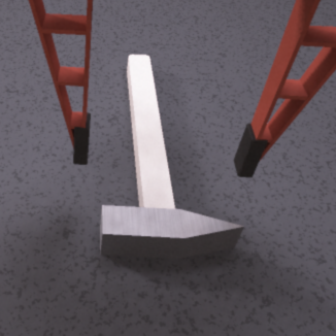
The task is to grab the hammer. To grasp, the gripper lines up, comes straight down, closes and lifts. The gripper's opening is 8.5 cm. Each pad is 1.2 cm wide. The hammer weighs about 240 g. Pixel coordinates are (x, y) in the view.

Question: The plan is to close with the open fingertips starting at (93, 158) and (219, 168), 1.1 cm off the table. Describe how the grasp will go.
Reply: It's held firmly, and lifts cleanly.
